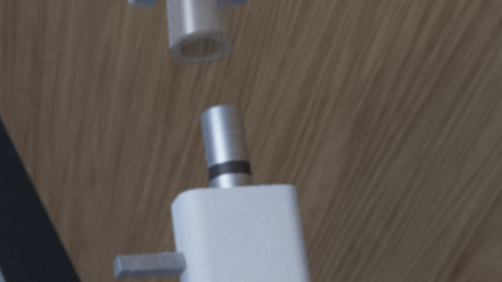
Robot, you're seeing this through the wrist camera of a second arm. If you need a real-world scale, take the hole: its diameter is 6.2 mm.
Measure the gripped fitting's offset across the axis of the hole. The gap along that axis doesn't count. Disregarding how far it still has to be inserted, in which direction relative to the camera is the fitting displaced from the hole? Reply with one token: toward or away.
toward

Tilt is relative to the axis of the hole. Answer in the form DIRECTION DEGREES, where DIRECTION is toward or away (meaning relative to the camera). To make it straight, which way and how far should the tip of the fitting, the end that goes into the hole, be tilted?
away 5

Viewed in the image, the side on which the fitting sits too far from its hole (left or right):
Right

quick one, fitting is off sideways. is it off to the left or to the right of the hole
to the right

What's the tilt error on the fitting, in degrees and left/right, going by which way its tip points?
3° left

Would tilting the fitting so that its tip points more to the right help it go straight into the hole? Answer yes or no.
yes

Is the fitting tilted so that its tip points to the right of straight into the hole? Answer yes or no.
no
